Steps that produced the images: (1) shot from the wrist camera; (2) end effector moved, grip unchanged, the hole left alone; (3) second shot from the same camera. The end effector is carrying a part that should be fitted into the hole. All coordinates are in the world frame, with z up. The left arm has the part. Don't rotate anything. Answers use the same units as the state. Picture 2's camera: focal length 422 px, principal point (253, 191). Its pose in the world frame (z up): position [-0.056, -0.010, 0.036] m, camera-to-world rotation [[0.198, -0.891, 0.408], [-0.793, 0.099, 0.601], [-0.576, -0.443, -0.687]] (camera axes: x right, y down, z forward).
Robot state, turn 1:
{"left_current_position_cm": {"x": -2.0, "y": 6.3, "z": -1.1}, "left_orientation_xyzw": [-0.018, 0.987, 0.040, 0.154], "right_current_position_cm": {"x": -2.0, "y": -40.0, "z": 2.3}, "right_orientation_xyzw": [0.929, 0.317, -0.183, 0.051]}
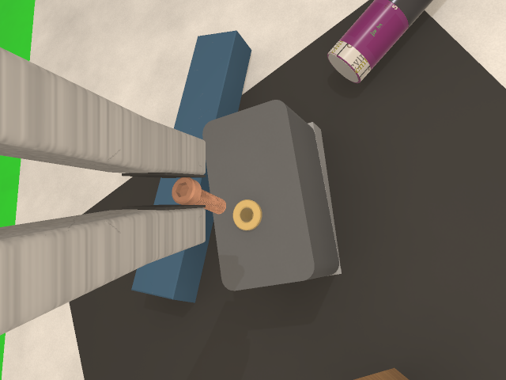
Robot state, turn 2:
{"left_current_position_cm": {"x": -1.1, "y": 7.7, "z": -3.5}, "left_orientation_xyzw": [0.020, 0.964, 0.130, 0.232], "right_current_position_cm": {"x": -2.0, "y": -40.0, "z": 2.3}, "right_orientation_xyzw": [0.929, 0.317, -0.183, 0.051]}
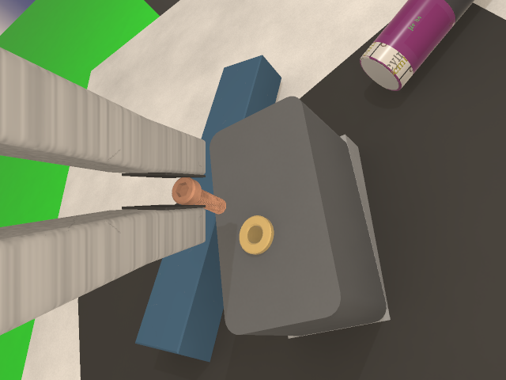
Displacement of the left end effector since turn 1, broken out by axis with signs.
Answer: {"x": 0.9, "y": 1.4, "z": -2.4}
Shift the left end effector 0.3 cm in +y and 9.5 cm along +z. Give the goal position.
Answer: {"x": -1.1, "y": 8.0, "z": 6.0}
